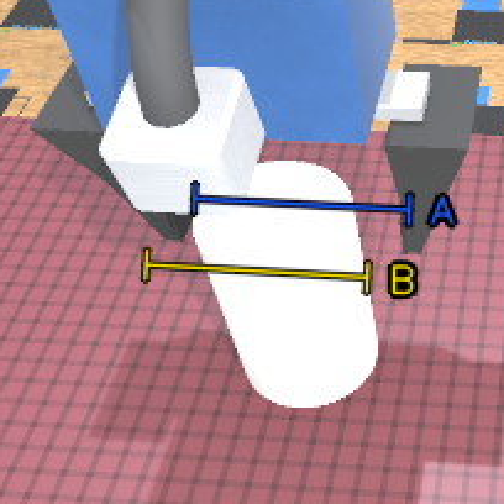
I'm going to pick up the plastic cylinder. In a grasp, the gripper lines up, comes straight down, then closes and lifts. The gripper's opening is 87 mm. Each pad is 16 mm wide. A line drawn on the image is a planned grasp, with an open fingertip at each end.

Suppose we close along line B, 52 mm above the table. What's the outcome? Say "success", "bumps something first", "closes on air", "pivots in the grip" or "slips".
success
